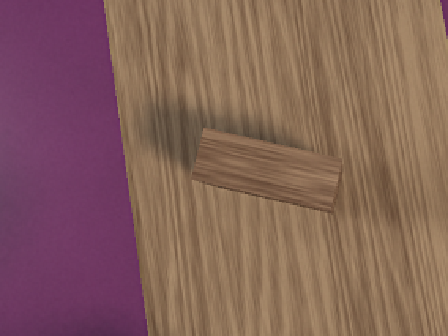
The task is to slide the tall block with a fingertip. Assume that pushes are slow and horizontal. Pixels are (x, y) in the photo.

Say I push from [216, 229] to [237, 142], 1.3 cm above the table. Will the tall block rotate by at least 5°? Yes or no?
Yes
